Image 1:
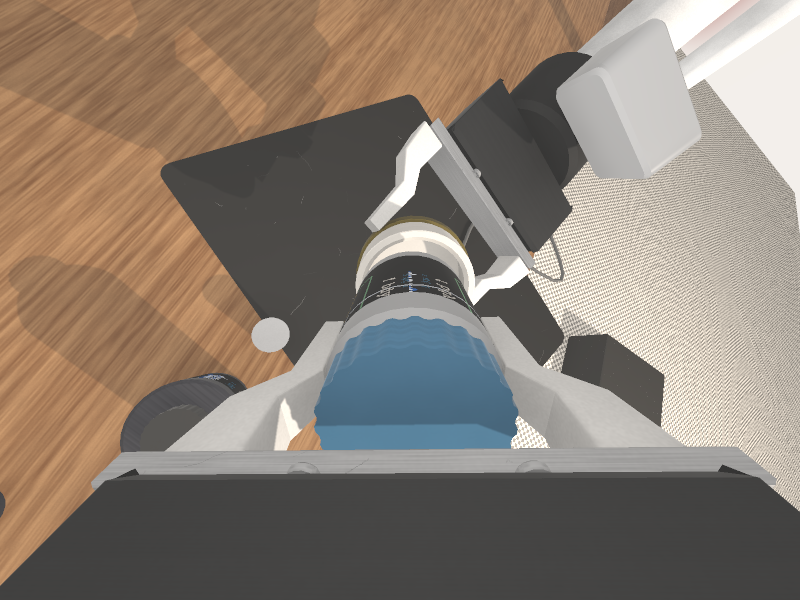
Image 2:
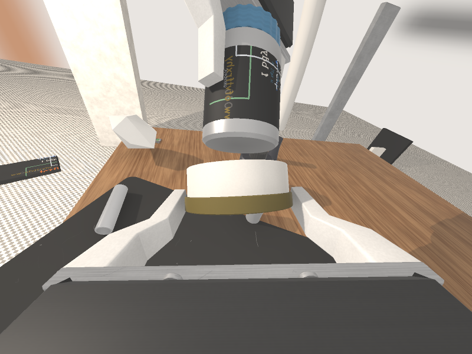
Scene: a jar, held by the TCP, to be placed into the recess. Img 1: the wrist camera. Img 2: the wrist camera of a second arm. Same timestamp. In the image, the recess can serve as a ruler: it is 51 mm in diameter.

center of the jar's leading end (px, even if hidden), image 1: (410,301)
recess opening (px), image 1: (415,289)
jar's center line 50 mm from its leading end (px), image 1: (413,371)
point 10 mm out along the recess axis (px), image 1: (416,299)
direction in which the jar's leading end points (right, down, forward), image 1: [0.02, -0.41, 0.91]
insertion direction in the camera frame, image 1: [-0.02, -0.49, 0.87]
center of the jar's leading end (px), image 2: (240,146)
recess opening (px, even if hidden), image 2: (236,168)
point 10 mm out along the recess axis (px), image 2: (236,152)
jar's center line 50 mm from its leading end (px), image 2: (243,72)
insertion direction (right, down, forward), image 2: [0.05, 1.00, -0.07]
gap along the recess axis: 14.1 mm
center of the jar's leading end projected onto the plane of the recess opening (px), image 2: (241,168)
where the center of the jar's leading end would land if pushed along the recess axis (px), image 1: (409,287)

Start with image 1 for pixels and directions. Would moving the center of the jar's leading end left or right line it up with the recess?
right

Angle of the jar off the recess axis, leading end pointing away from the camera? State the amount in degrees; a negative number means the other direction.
5

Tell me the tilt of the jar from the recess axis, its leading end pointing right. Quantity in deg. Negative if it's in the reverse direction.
2

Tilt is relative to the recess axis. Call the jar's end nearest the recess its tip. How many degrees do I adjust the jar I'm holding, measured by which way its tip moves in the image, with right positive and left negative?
-2°

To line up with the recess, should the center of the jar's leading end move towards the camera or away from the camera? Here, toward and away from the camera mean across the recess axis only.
away

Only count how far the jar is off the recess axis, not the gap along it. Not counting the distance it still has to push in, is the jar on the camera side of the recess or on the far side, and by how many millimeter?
On the camera side, 1.4 mm.

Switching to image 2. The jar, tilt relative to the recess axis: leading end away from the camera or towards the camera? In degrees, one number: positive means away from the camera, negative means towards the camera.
2

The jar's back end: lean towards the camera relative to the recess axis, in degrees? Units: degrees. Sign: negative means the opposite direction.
2

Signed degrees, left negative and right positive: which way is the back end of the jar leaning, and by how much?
+5°

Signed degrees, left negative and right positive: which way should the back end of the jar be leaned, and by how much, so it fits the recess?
-5°
